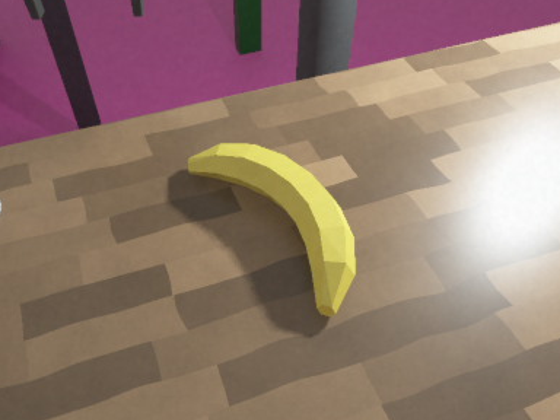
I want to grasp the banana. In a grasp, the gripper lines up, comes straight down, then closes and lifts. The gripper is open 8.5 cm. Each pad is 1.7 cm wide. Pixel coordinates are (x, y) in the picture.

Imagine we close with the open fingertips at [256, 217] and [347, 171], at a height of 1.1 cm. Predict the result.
It's held firmly, and lifts cleanly.
